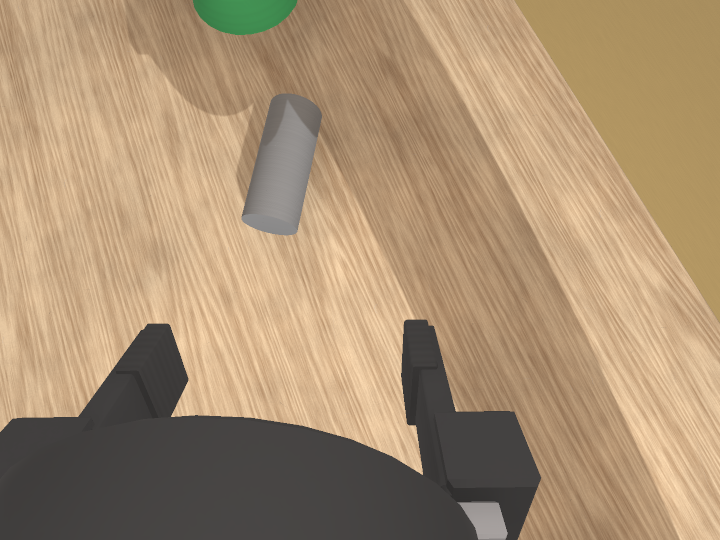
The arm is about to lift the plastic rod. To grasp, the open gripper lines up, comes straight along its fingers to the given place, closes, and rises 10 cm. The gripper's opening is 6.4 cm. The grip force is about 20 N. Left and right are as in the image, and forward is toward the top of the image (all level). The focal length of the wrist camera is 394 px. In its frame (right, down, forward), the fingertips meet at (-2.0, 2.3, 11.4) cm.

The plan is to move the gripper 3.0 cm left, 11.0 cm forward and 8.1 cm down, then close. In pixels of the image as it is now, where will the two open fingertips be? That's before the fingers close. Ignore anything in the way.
(214, 154) and (329, 152)

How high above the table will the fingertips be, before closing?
3.9 cm

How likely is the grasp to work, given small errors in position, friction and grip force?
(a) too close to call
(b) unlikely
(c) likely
b

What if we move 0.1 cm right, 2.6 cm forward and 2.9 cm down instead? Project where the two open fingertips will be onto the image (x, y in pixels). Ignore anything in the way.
(227, 285) and (396, 282)

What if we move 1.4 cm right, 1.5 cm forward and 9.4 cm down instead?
(290, 330) and (412, 328)

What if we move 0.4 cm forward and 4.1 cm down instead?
(228, 346) and (392, 344)

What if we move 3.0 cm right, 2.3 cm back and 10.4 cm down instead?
(321, 404) and (442, 402)

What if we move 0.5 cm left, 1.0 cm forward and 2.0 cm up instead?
(127, 308) and (387, 304)

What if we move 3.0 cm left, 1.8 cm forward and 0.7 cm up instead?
(72, 289) and (297, 285)
